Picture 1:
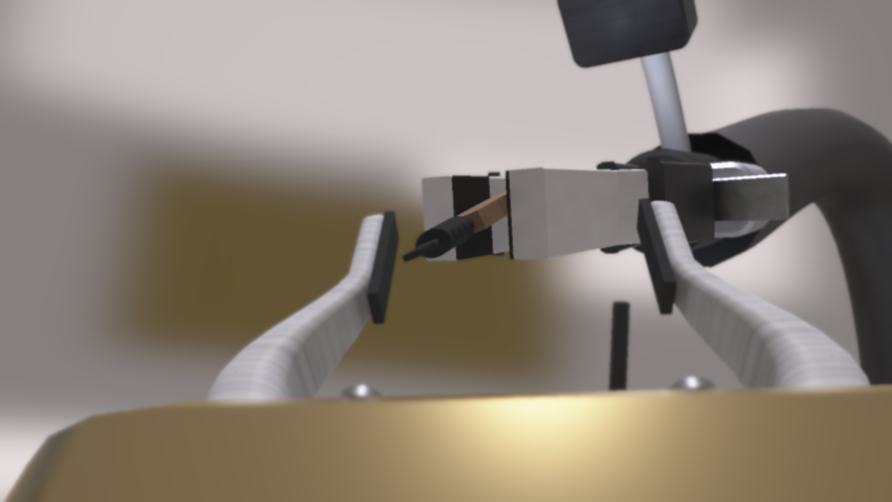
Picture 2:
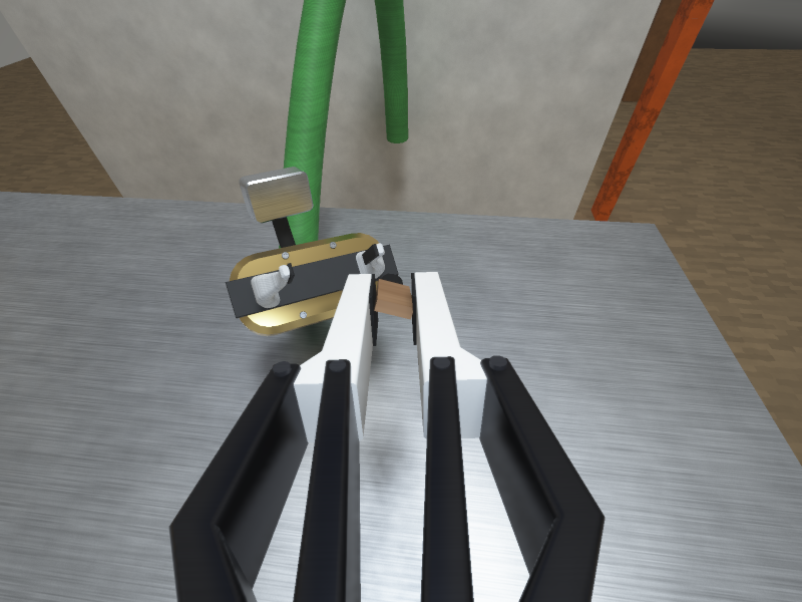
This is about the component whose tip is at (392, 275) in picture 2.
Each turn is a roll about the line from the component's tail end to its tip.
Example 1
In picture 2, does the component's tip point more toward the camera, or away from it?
Away
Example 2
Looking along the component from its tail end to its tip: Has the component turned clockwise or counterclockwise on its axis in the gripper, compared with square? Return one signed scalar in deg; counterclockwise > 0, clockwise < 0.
-17
